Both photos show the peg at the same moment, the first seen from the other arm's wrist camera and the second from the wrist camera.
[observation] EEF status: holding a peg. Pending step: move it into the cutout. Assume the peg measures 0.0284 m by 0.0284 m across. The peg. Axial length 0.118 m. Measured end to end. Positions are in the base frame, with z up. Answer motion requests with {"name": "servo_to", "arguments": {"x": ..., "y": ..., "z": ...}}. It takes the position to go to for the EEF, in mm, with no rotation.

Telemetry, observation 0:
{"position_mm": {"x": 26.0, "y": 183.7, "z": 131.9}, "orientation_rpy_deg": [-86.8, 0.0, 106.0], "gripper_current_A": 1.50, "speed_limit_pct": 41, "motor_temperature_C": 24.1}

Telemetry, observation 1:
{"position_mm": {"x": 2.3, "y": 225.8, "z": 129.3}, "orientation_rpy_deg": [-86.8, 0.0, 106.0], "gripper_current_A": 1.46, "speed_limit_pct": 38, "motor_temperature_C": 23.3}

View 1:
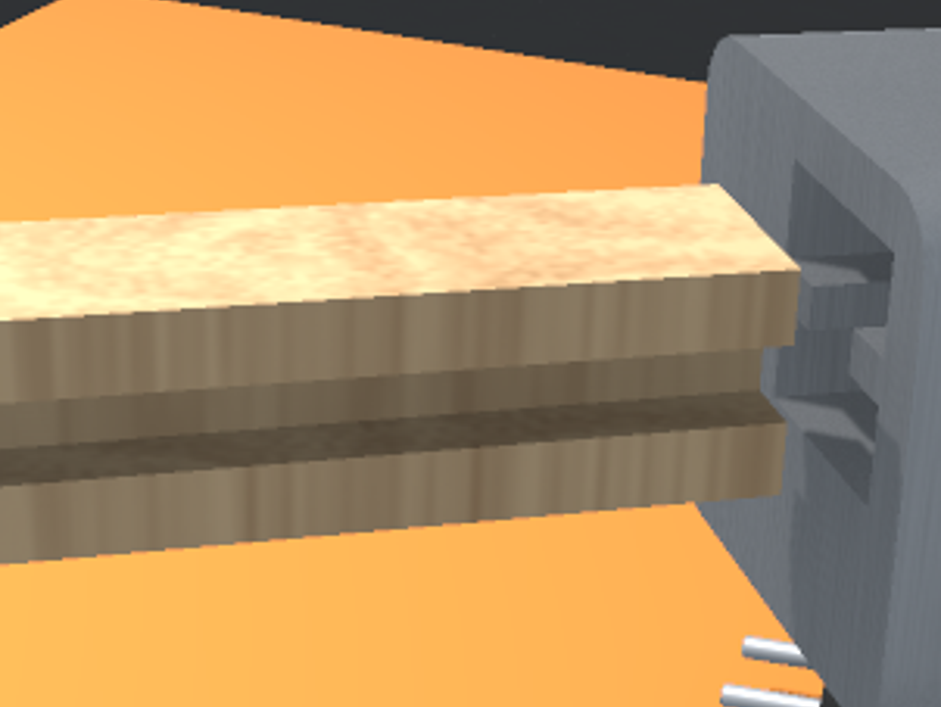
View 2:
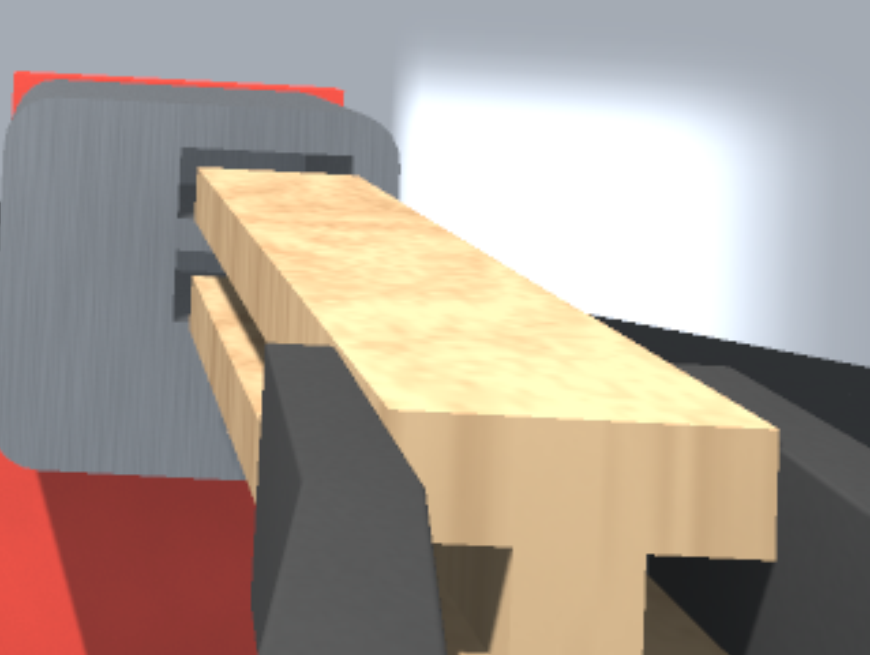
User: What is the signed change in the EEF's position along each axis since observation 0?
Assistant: {"x": -23.7, "y": 42.1, "z": -2.6}
